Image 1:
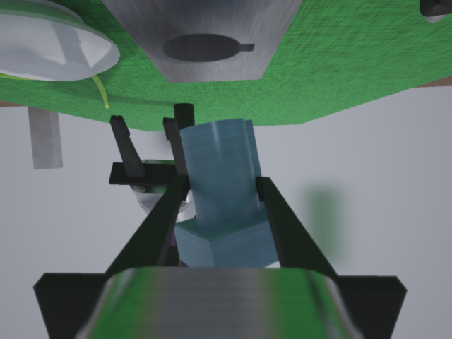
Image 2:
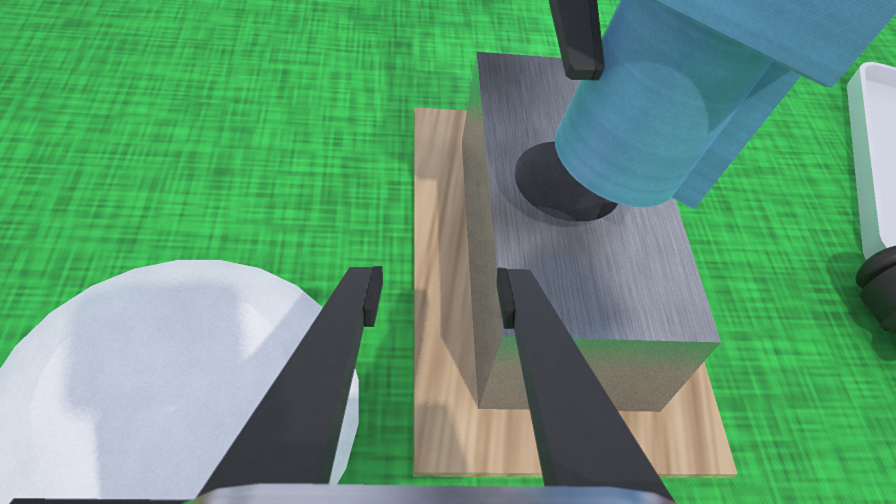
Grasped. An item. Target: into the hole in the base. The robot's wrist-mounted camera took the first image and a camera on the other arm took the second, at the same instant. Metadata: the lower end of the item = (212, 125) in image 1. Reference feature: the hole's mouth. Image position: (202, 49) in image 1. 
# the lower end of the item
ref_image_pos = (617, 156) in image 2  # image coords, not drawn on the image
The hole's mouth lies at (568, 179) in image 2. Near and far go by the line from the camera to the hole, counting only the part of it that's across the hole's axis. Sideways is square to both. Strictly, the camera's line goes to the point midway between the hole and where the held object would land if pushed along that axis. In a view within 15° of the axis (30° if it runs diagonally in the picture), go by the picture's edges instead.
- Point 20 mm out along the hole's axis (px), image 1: (204, 94)
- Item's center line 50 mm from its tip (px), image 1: (228, 213)
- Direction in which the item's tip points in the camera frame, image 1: [-0.18, -0.98, -0.06]
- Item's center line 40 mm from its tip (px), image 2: (695, 28)
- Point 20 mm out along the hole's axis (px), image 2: (584, 134)
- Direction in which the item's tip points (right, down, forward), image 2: [-0.24, 0.60, 0.76]
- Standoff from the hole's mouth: 32.7 mm
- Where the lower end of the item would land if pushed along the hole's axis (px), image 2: (584, 232)
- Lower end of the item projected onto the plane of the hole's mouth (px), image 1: (209, 64)
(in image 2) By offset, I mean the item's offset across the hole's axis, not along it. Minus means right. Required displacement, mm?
10.9 mm
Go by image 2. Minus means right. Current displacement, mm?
-10.9 mm
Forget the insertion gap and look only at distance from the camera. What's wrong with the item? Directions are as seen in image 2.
Too close to the camera.
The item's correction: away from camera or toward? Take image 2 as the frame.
Away from the camera.
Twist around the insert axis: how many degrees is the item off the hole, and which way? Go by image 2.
29°, clockwise
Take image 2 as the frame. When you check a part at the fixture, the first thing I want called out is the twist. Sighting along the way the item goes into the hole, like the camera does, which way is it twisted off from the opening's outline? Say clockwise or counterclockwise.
clockwise
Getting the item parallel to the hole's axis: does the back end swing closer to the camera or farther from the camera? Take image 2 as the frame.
Closer
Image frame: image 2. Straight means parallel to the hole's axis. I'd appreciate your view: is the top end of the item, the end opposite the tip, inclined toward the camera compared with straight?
No
